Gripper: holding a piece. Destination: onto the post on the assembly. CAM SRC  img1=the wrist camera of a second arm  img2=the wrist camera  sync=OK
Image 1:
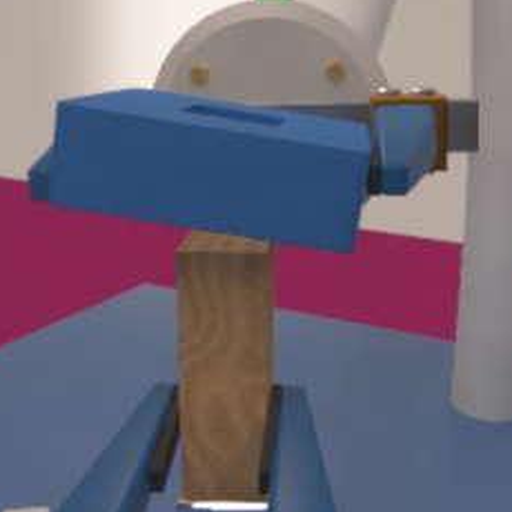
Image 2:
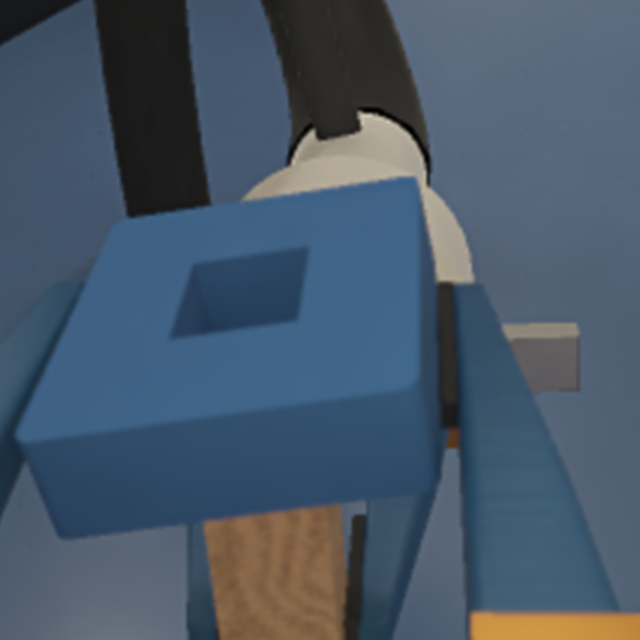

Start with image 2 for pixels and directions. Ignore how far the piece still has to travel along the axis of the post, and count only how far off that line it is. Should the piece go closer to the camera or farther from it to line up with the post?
Closer
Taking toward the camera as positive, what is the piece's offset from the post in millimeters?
-5.9 mm
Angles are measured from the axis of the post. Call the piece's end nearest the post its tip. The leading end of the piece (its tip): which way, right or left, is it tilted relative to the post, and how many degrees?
Right, 8°
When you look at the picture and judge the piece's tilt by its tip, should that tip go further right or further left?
The tip should go further left.
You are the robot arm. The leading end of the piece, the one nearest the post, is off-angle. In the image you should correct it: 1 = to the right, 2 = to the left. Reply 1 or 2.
2
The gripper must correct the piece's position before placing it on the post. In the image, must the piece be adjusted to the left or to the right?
To the left
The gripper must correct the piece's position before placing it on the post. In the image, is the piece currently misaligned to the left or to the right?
To the right
